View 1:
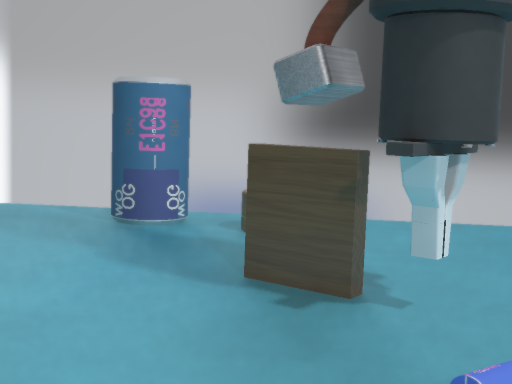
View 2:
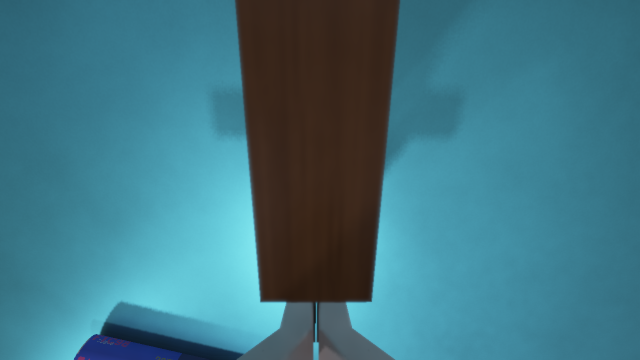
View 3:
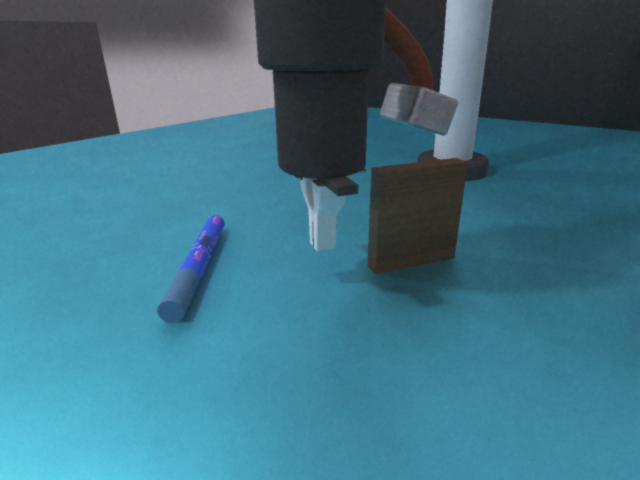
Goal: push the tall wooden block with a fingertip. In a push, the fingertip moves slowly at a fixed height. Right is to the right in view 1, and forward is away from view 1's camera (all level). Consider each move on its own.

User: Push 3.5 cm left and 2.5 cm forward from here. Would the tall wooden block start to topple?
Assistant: No.

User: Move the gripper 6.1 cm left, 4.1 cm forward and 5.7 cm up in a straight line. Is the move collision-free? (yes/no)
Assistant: no

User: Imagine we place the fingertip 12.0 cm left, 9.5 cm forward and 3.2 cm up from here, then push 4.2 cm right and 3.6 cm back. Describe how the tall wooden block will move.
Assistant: It slides along with almost no turn.

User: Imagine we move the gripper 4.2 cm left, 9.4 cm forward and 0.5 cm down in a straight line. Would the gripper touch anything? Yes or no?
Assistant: Yes

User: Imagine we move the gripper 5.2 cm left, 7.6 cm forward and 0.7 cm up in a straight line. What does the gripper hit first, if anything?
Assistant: The tall wooden block
